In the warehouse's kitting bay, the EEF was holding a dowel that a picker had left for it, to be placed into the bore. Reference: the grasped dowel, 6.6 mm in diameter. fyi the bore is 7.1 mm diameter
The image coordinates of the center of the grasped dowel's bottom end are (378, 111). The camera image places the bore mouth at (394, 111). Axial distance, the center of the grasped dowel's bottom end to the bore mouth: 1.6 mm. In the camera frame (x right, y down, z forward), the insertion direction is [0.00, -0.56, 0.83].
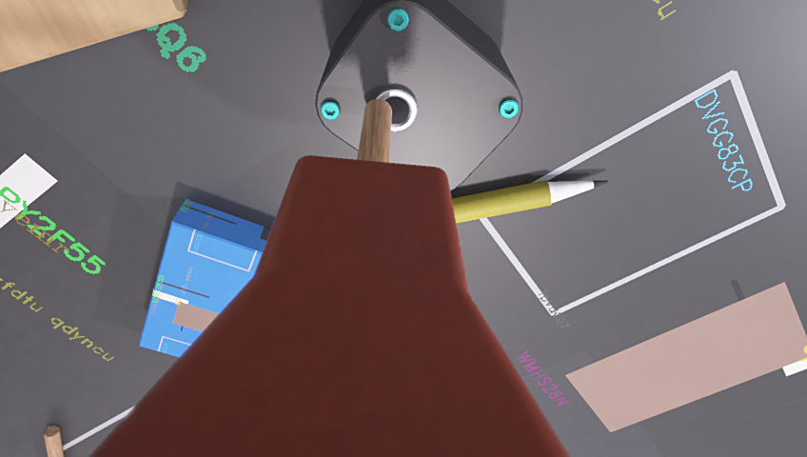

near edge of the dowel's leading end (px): (378, 98)
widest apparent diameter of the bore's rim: 29 px
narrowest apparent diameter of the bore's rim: 28 px
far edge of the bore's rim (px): (394, 125)
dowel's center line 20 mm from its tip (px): (373, 152)
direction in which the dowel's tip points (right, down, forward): [0.01, -0.60, 0.80]
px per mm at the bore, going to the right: 4.1
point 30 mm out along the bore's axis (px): (393, 170)
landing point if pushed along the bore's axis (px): (378, 108)
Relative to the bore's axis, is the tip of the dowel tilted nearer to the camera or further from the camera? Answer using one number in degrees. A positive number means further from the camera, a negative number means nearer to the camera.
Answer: -3
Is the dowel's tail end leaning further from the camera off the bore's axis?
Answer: yes
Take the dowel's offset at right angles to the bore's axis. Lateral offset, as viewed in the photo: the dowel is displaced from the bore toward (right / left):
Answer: Left
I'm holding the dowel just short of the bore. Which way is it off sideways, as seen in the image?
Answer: Left.
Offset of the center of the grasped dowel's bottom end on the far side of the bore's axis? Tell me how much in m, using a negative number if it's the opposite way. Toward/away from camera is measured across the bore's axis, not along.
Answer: -0.0005
